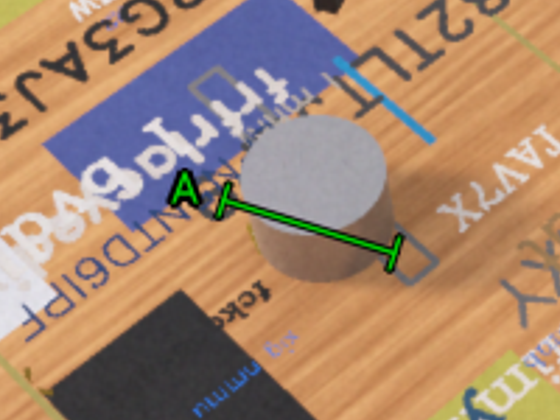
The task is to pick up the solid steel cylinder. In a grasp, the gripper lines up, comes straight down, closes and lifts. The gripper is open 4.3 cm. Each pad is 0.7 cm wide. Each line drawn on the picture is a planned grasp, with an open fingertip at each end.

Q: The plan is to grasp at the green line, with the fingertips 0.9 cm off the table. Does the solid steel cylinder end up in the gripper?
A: Yes
